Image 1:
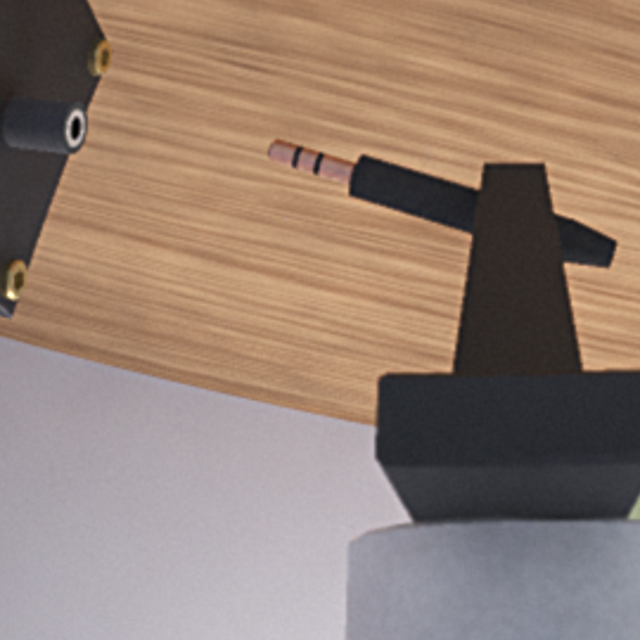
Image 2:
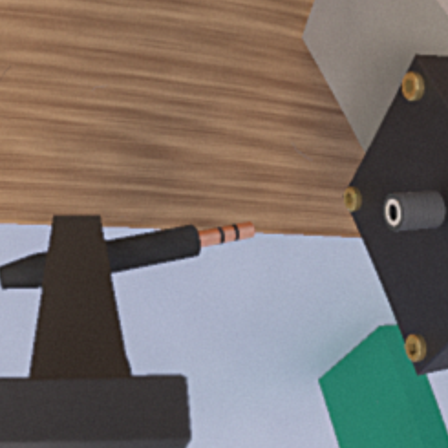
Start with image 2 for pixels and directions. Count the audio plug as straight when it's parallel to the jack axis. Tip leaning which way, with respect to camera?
Away from the camera.
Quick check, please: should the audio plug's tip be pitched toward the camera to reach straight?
Yes
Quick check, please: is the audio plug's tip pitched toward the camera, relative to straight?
No
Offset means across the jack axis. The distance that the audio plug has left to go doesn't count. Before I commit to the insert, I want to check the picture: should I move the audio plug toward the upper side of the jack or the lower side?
Move it toward the upper side in the picture.
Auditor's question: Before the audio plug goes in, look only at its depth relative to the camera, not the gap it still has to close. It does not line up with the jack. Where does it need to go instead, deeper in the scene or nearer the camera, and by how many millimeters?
Nearer the camera, 1.1 mm
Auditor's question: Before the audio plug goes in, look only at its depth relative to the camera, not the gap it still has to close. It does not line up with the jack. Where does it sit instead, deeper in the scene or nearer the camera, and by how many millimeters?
Deeper in the scene, 1.1 mm
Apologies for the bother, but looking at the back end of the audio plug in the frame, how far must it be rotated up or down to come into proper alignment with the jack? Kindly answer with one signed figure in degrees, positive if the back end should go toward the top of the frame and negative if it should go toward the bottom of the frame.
+4.9°
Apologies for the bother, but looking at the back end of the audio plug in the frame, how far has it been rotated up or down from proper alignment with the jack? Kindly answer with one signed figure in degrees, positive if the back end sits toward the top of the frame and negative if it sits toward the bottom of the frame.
-4.9°
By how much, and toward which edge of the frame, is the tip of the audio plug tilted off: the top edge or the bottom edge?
4.9° toward the top edge
